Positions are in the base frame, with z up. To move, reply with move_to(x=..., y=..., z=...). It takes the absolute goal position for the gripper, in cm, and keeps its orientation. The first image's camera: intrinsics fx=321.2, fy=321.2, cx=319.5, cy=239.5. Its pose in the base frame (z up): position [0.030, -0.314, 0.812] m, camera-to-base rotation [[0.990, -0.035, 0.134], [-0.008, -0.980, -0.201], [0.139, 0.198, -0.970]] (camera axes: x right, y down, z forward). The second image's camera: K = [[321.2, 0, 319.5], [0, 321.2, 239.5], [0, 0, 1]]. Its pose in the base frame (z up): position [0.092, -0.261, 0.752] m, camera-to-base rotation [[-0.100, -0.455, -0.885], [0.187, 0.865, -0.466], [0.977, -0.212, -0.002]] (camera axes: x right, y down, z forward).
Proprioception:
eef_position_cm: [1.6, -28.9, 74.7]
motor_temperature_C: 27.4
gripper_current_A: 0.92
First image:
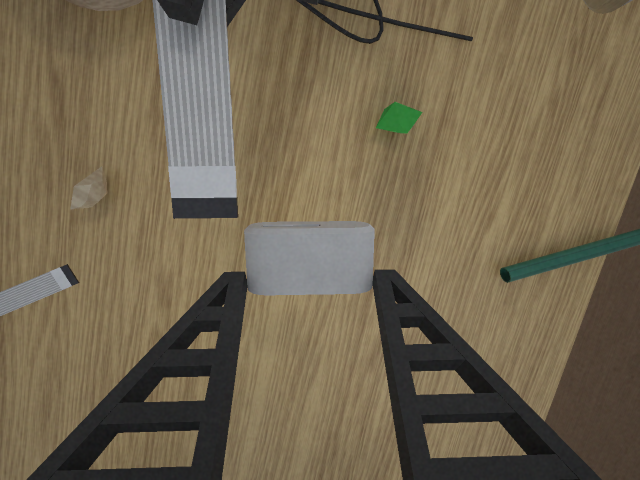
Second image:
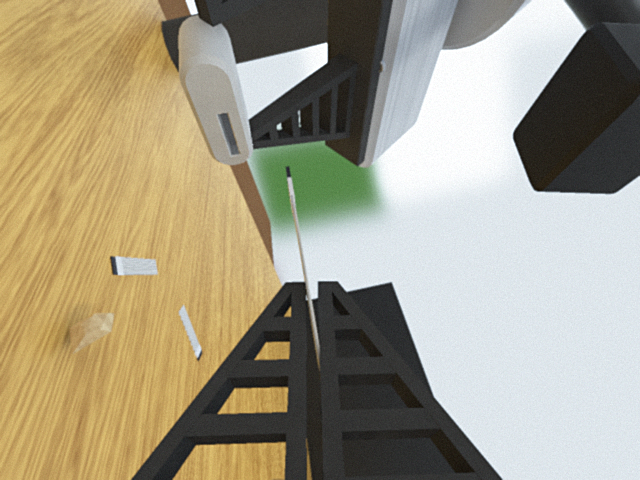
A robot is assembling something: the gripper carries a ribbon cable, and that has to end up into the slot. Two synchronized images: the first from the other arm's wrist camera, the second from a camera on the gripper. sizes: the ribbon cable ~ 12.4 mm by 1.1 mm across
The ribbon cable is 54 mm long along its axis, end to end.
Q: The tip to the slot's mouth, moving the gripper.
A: move_to(x=3.3, y=-29.3, z=73.5)
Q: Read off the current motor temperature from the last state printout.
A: 27.4 C
